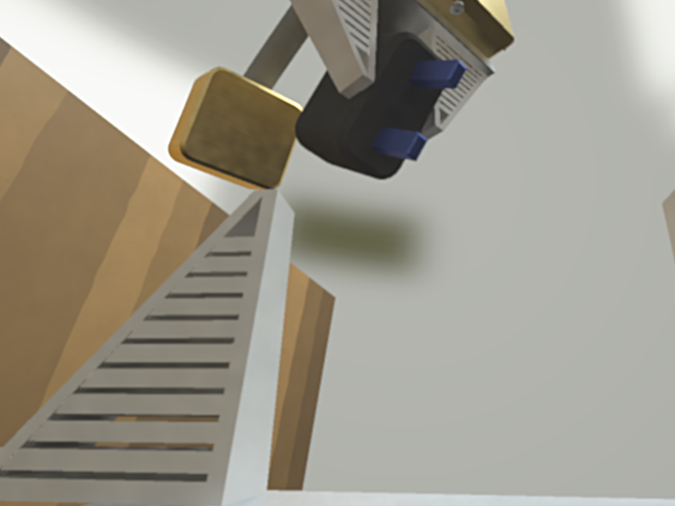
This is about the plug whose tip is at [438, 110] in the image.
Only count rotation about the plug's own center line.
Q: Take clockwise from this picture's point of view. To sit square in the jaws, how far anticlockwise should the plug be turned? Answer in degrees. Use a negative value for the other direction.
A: 5

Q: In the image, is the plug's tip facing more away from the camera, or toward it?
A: toward
